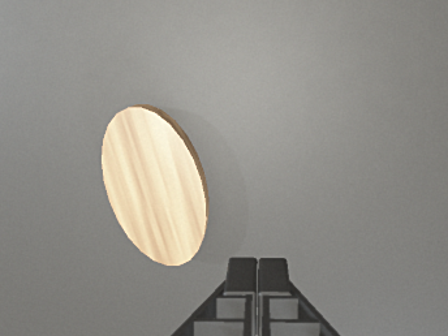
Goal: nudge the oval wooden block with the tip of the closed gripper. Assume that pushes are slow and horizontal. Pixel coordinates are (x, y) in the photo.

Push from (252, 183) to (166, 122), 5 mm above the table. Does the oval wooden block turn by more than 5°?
Yes.
